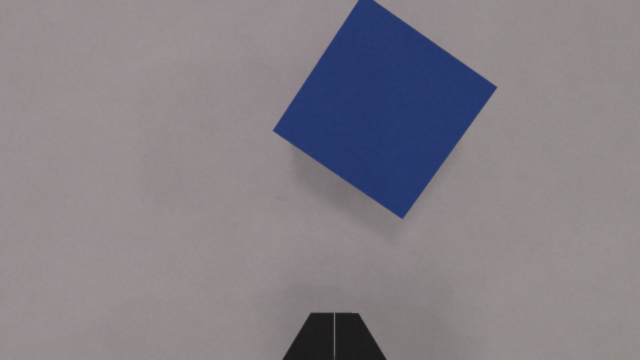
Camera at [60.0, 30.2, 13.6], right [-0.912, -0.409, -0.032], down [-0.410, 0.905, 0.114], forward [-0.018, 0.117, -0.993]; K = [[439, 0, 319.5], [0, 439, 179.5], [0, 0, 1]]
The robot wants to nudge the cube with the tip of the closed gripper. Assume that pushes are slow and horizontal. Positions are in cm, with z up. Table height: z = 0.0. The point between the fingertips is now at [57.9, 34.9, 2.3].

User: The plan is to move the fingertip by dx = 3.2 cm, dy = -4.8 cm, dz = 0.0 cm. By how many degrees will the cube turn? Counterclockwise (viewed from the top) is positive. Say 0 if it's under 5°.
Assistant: -32

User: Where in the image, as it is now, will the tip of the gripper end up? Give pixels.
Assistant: [299, 106]
